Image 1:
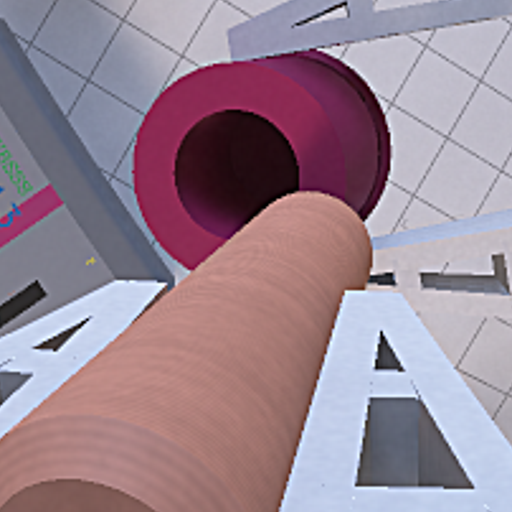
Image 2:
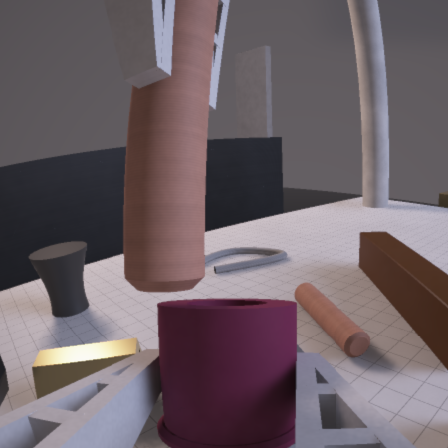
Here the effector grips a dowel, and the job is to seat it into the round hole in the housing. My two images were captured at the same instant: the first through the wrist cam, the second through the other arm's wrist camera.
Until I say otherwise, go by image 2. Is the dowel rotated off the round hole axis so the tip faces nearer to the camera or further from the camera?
Further
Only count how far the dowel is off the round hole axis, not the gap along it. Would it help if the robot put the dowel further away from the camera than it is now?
Yes
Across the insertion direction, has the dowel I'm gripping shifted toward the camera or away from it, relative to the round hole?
It has shifted toward the camera.
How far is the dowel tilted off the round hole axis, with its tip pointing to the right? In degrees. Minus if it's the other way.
1
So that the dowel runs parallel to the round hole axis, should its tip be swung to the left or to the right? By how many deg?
Left, 1°
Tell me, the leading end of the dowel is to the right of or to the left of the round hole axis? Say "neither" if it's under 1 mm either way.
Left
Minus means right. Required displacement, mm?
-11.1 mm
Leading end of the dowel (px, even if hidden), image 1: (311, 251)
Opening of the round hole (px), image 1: (235, 175)
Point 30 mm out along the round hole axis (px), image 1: (130, 226)
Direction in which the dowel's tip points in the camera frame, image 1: [0.01, -0.04, 1.00]
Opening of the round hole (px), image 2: (227, 302)
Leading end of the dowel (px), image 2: (165, 287)
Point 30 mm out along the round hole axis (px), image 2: (229, 146)
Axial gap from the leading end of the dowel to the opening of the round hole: 3.0 mm
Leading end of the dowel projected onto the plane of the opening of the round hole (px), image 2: (165, 305)
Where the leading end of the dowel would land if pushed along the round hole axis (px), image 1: (317, 245)
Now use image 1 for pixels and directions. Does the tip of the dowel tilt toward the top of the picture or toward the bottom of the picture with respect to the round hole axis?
Down
